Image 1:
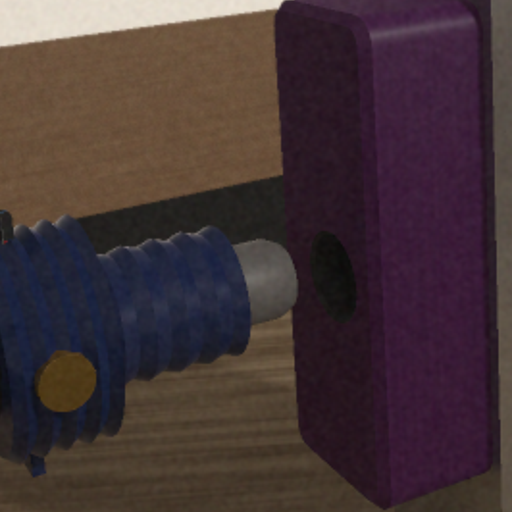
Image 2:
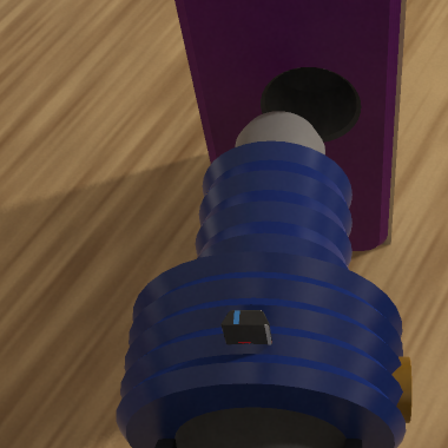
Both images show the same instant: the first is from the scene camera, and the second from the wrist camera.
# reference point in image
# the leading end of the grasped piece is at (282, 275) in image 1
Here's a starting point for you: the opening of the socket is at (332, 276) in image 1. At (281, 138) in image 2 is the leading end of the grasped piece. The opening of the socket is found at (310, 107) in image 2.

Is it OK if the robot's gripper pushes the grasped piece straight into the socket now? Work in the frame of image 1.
Not yet. Move the grasped piece 2.7 mm down in the image and 4.2 mm towards the camera. Then slide it straight in.
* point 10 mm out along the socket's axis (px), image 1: (287, 288)
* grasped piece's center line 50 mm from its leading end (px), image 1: (28, 339)
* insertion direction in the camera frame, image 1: [0.87, -0.15, 0.47]
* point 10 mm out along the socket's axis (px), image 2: (309, 148)
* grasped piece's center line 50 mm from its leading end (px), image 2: (265, 393)
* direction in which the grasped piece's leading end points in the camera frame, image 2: [0.00, -0.86, 0.51]
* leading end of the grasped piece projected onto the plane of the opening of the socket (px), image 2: (283, 104)
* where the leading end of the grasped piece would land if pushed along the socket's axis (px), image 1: (320, 265)
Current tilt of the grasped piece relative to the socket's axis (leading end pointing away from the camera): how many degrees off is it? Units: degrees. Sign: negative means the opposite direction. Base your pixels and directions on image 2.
0
